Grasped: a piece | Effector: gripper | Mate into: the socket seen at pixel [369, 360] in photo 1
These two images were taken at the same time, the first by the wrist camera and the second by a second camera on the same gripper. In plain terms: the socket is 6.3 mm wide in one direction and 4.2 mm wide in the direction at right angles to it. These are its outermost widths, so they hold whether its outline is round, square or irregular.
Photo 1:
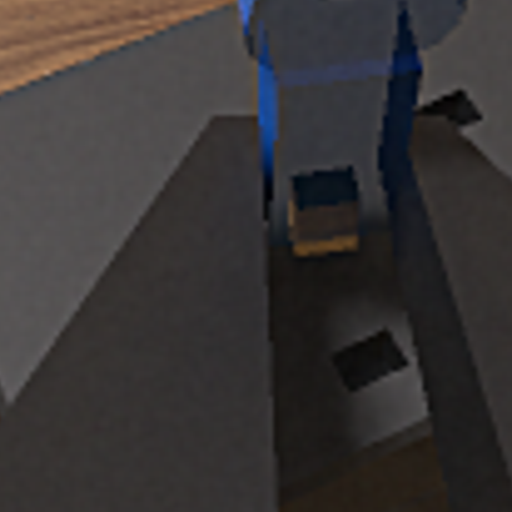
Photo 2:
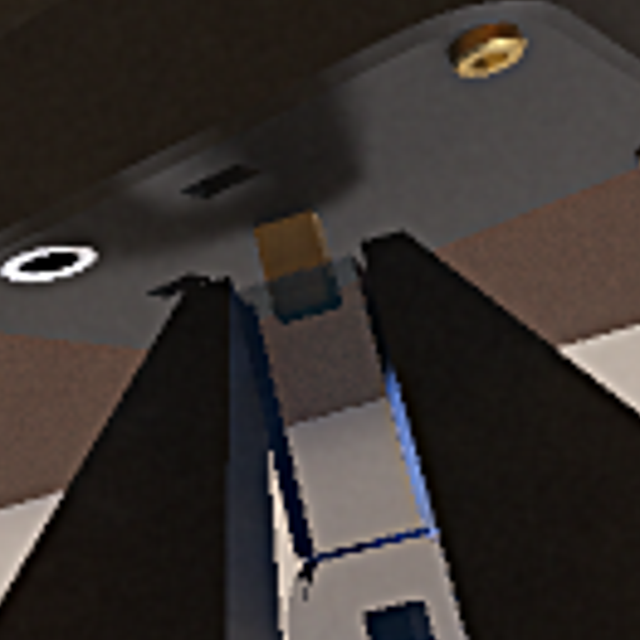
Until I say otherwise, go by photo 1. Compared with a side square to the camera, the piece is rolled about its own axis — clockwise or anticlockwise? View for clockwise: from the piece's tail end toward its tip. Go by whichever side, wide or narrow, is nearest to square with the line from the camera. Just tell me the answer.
anticlockwise
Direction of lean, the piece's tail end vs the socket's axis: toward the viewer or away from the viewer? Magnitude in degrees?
0 deg
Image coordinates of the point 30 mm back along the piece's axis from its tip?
[340, 48]
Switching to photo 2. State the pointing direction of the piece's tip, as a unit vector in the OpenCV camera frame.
[-0.22, -0.94, 0.26]
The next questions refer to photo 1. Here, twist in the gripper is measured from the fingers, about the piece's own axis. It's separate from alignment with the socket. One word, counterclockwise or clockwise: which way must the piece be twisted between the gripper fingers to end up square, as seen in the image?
clockwise
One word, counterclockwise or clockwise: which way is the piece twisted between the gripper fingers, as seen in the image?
counterclockwise
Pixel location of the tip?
[321, 236]
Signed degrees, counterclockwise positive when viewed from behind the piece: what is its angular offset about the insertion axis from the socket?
-18
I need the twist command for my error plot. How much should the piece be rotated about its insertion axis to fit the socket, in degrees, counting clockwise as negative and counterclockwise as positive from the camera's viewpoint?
18°
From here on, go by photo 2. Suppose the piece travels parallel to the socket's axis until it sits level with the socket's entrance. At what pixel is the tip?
[284, 211]
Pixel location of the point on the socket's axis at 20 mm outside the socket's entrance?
[273, 401]
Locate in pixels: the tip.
[287, 224]
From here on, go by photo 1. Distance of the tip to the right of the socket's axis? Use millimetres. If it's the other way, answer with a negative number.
-6
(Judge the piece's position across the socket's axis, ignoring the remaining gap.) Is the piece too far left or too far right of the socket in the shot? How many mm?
Left, 6 mm
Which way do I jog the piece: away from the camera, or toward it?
toward
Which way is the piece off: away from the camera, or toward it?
away
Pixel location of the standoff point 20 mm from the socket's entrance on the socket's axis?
[388, 256]
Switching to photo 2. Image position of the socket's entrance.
[220, 182]
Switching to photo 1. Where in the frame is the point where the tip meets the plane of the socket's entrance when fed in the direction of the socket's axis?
[320, 242]
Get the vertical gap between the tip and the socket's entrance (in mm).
1 mm
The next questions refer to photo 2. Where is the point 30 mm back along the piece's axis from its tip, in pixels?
[365, 533]
